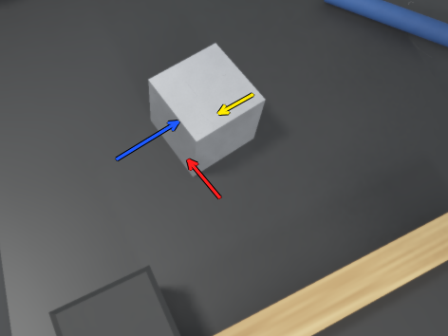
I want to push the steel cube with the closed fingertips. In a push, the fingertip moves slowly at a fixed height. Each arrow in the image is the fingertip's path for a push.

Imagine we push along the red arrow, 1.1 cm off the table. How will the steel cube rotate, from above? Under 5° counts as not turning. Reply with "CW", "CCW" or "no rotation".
CW
